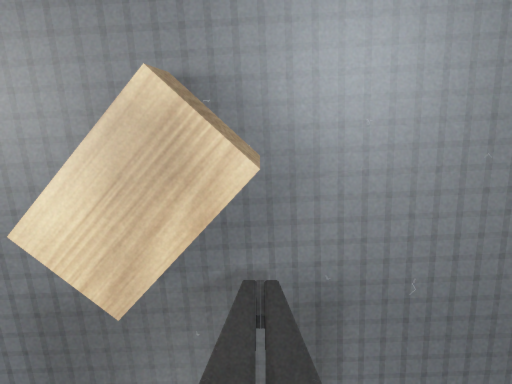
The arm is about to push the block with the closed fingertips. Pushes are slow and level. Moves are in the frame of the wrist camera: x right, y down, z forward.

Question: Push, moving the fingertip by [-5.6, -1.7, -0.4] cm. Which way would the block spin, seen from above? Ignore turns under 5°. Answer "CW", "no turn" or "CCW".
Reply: CW

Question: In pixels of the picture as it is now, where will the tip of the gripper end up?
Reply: [125, 246]

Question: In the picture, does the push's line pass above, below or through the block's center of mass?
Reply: Below it

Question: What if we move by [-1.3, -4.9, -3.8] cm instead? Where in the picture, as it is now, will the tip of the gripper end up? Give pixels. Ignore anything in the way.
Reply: [219, 161]

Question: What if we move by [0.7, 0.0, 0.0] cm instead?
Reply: [278, 286]

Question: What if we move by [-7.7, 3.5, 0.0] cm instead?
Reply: [77, 369]

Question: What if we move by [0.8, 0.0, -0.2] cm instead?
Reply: [278, 287]
